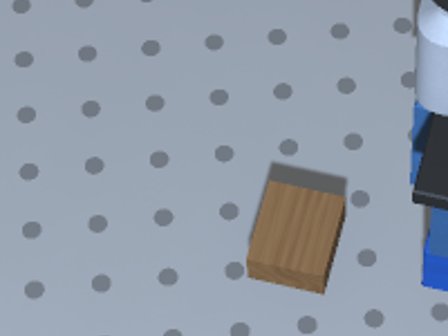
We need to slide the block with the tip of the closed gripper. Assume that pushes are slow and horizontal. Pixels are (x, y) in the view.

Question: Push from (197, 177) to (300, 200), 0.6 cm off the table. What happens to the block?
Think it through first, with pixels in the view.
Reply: In the view, it goes mostly right.
The center of mass is at (296, 237).
The push's line passes above the center of mass.
Pushing right, above the center of mass, turns it clockwise.
Answer: It slides, and turns clockwise by about 50° (seen from above).
